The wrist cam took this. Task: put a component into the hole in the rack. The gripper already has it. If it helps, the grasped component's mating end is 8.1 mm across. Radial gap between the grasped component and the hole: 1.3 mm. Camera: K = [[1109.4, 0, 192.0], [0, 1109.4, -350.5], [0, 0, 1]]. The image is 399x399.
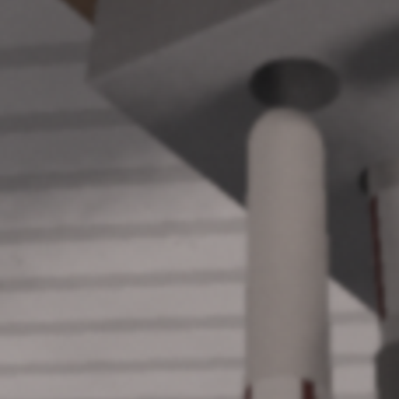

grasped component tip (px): [285, 115]
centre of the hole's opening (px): [294, 85]
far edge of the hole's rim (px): [295, 113]
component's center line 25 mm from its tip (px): [287, 358]
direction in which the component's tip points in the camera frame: [0.06, -0.56, 0.83]
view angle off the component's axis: 57°
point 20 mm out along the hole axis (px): [297, 262]
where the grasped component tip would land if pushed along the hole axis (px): [285, 84]
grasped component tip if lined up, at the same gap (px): [295, 116]
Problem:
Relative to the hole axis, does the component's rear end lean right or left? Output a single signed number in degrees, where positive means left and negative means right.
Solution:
0
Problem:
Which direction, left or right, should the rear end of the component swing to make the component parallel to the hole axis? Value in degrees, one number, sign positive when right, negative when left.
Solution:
0
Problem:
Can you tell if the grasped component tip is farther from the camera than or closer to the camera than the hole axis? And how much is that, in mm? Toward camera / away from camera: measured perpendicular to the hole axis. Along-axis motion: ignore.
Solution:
closer, 0.2 mm
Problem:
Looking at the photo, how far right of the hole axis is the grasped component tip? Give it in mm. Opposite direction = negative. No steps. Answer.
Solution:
-1.1
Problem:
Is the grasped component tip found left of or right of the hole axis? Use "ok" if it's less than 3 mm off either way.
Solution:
ok
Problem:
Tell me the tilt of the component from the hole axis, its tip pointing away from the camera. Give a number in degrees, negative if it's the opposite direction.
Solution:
0
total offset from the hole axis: 1.2 mm
